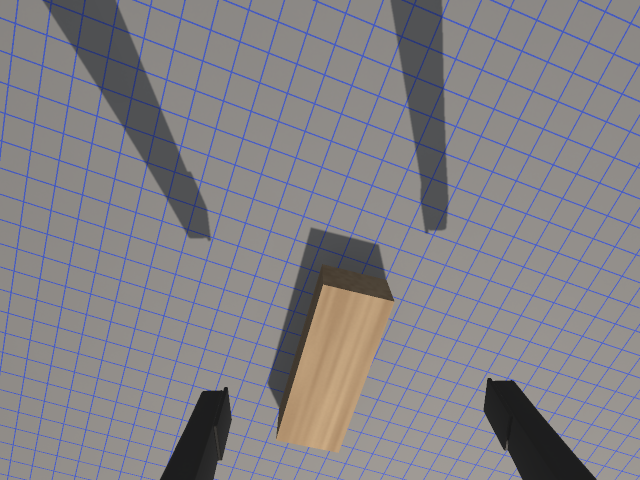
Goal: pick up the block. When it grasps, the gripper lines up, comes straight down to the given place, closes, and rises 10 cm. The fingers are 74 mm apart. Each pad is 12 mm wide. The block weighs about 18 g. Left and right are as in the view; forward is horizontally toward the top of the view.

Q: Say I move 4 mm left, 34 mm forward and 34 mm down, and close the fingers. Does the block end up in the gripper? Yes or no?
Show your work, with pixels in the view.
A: Open fingertips: [229, 249] and [449, 242]
Their height above the table: 13 mm
Way in: clear.
Between the pads: nothing. They close 6 mm to the side of it.
Answer: No
